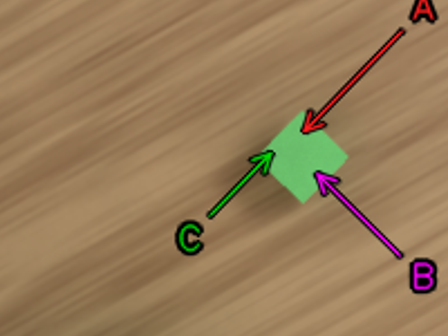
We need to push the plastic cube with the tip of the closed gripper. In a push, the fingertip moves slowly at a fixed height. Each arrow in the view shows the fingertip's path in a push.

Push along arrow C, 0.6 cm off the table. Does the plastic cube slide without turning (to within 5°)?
No.
